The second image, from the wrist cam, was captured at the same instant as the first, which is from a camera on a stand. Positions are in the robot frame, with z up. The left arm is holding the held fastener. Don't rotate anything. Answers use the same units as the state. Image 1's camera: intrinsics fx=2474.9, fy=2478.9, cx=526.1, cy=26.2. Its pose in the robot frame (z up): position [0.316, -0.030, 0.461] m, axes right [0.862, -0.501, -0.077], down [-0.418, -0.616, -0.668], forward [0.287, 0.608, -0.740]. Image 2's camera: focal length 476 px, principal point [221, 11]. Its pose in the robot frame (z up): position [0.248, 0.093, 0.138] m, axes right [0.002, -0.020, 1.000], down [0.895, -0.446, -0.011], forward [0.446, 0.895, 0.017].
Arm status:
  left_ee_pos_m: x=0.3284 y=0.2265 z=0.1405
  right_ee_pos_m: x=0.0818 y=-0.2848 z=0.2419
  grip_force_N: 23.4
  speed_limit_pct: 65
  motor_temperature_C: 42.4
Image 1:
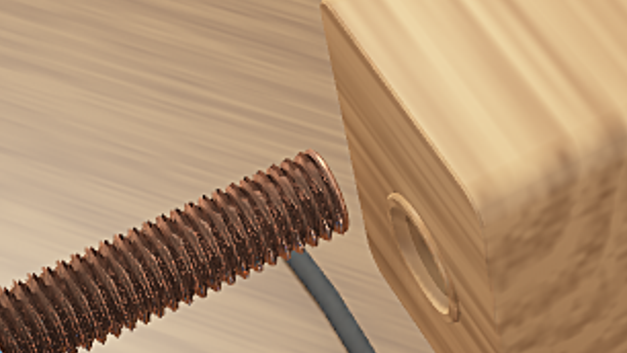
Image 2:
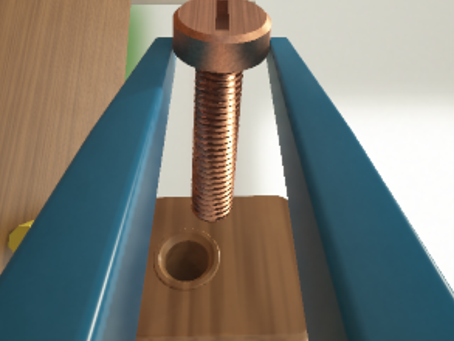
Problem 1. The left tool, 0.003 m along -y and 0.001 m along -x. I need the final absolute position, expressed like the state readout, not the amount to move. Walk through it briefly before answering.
Now at x=0.3284 y=0.2265 z=0.1405
Move by x=-0.0010 y=-0.0030 z=0.0000
x: 0.3284 - 0.0010 = 0.3274
y: 0.2265 - 0.0030 = 0.2235
z: 0.1405 + 0.0000 = 0.1405
Answer: x=0.3274 y=0.2235 z=0.1405
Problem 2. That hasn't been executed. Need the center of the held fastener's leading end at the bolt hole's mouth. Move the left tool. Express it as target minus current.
x=0.0082 y=-0.0149 z=-0.0090
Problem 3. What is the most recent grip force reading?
23.4 N
